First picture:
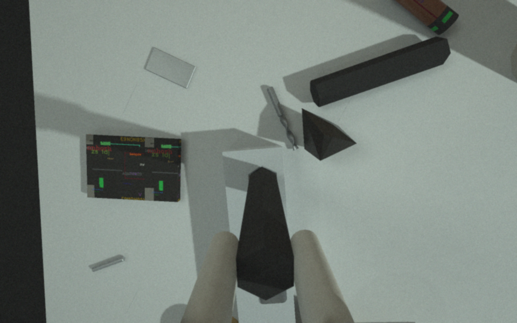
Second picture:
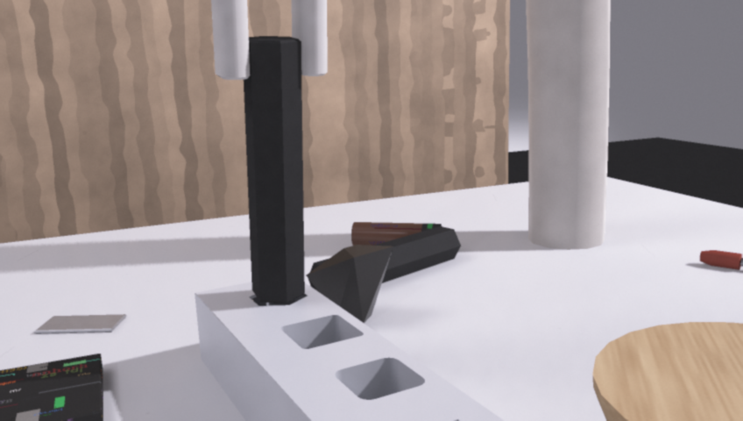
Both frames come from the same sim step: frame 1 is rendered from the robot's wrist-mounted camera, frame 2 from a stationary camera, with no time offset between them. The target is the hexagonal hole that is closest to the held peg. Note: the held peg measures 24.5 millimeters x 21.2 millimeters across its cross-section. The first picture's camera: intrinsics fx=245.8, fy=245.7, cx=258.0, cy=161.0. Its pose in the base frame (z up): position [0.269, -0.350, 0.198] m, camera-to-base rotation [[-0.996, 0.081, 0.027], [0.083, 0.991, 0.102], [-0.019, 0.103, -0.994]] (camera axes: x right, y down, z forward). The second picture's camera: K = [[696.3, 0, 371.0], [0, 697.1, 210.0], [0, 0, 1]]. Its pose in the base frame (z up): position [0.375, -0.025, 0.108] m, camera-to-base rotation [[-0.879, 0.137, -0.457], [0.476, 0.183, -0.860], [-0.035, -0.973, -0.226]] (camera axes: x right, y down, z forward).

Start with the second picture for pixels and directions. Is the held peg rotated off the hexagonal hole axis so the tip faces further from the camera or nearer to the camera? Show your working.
If it were straight, the held peg would be seen about 71° from end-on
It's seen about 64° from end-on
Its tail end leans 71 - 64 = 7° nearer to the camera, so its tip points further from the camera
=> Further
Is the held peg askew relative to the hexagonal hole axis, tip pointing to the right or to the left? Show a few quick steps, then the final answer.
Tip at (278, 293)
50 mm back along its center line: (275, 188)
If it were straight, that would be at (271, 186)
The difference has a component of 4.2 px to the right
At about 2.31 px/mm, that's 4.2 / 2.31 = 1.8 mm
Its tail end leans asin(1.8 / 50) = 2° that way, so its tip points to the left
=> Left
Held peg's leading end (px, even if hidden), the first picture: (263, 181)
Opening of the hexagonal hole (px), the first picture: (262, 181)
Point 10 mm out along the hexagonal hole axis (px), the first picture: (262, 183)
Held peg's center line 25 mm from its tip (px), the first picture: (263, 192)
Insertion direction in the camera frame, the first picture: [0.02, -0.10, 0.99]
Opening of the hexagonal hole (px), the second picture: (278, 296)
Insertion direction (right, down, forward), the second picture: [0.03, 0.97, 0.23]
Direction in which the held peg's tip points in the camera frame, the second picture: [-0.02, 0.95, 0.32]
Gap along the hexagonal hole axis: 1.4 mm
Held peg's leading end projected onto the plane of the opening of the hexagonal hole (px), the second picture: (278, 296)
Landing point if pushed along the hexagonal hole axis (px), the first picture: (263, 181)
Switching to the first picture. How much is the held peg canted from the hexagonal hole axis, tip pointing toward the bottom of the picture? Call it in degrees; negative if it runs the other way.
-6
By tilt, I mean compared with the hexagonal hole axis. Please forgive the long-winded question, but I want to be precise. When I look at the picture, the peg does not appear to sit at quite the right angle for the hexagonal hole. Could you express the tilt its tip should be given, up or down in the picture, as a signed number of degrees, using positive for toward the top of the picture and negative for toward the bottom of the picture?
-6°
